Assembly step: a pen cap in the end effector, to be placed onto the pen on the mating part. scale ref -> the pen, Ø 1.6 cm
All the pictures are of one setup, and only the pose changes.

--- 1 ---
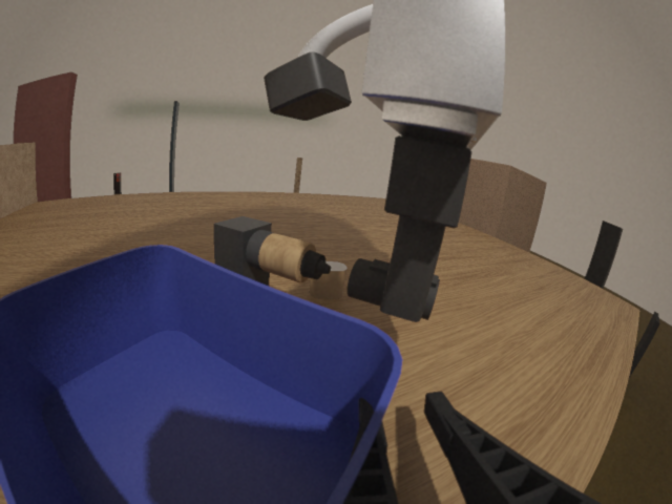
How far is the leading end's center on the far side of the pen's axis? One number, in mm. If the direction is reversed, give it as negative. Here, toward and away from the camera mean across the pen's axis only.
0.0

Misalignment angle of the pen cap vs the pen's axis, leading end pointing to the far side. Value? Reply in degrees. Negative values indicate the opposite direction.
0
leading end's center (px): (354, 277)
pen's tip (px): (329, 270)
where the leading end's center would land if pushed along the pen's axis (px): (329, 270)
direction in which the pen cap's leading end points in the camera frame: [-0.91, -0.24, 0.34]

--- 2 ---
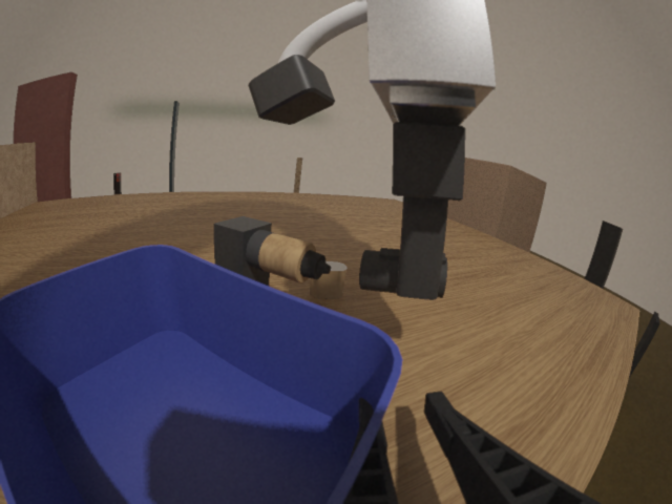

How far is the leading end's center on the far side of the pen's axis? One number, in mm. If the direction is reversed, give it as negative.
1.9

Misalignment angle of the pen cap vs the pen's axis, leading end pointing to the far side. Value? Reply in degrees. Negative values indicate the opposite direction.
-3
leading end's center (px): (363, 269)
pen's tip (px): (329, 270)
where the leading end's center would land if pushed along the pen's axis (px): (333, 261)
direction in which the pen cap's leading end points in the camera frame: [-0.96, -0.09, 0.28]

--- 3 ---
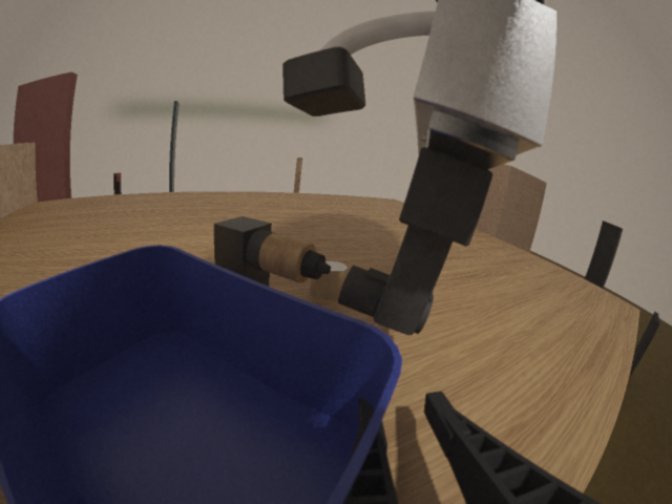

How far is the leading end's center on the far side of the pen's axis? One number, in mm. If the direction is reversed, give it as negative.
-5.4

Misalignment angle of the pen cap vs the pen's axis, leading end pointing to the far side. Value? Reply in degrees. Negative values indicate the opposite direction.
-7
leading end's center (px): (346, 284)
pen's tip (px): (329, 270)
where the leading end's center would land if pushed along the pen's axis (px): (323, 277)
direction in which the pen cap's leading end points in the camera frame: [-0.91, -0.34, 0.22]

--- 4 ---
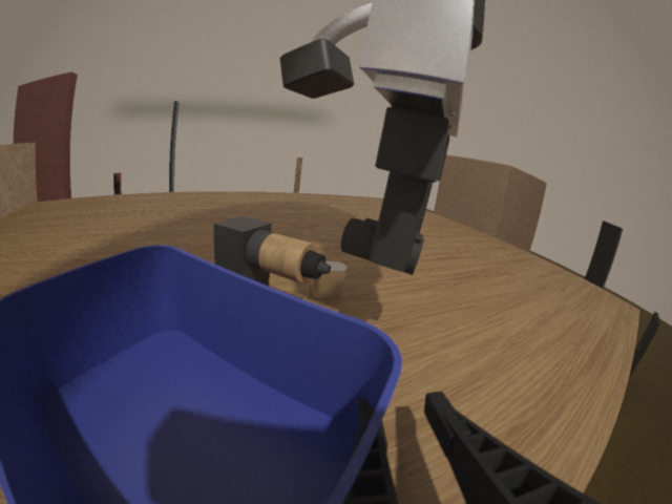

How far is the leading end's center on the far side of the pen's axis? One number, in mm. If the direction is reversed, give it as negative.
13.1

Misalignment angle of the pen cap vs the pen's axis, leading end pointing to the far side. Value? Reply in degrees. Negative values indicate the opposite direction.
-1
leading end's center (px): (348, 234)
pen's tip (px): (329, 270)
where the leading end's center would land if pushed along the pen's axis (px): (346, 234)
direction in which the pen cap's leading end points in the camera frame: [-0.90, -0.30, 0.32]

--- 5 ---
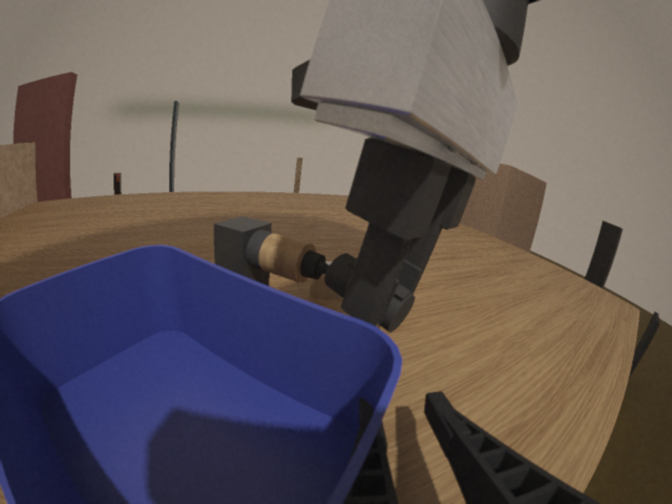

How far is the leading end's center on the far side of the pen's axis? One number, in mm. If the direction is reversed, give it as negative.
1.6

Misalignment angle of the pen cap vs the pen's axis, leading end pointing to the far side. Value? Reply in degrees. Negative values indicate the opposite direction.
13
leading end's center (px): (338, 270)
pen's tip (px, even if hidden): (329, 270)
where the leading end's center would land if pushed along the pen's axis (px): (330, 268)
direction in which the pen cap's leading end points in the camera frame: [-0.70, -0.46, 0.54]

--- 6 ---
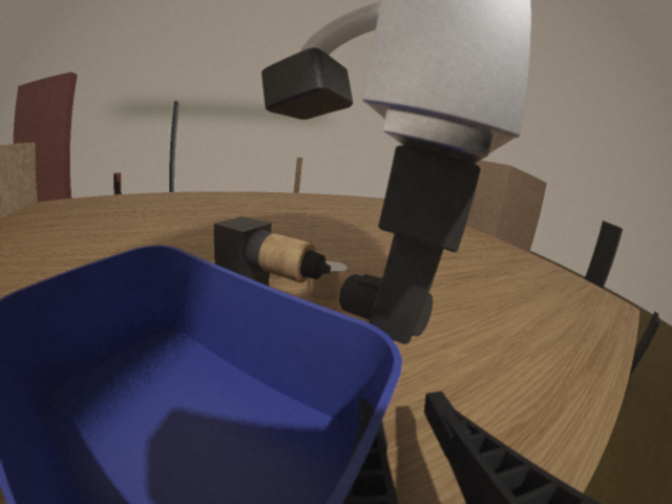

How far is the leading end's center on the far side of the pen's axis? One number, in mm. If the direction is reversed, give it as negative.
5.3

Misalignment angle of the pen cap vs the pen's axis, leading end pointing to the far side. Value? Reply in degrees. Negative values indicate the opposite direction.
21
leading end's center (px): (351, 292)
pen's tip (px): (329, 270)
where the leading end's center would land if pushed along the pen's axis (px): (327, 285)
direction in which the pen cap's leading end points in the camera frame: [-0.74, -0.16, 0.65]

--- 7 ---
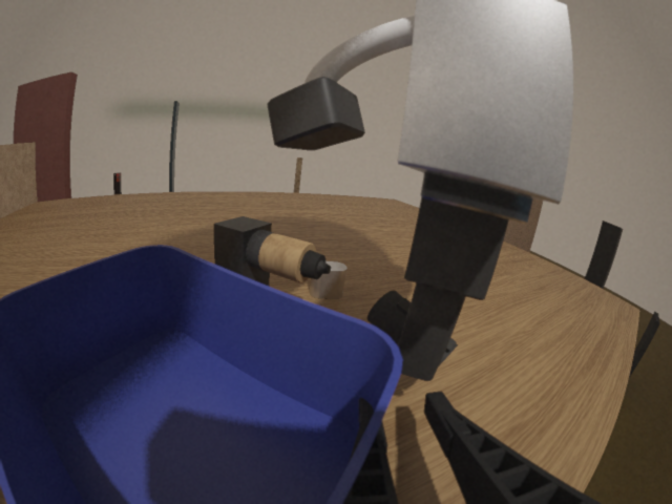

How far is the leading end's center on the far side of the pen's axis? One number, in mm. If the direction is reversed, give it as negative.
2.3

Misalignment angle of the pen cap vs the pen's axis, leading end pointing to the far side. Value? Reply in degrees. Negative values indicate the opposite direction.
13
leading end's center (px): (381, 305)
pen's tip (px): (329, 270)
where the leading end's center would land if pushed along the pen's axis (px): (325, 288)
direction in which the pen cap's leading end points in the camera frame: [-0.63, -0.56, 0.54]

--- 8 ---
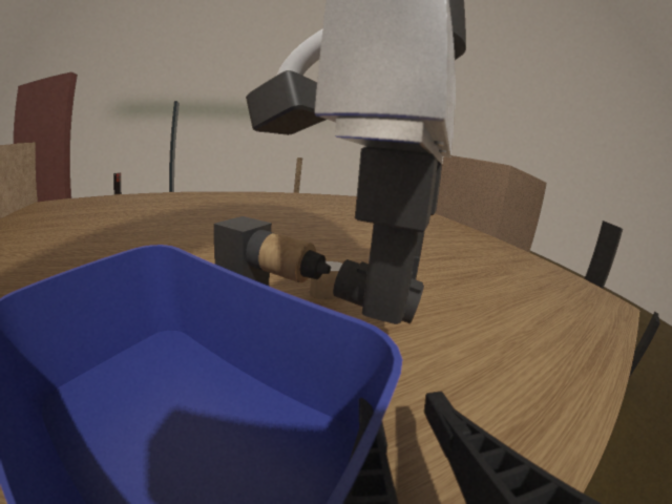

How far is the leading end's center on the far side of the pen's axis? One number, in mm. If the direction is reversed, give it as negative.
1.1

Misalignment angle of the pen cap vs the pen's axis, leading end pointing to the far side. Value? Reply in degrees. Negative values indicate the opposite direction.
-4
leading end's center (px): (341, 277)
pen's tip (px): (329, 270)
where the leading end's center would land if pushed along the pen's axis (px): (328, 274)
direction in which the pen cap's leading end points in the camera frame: [-0.91, -0.31, 0.28]
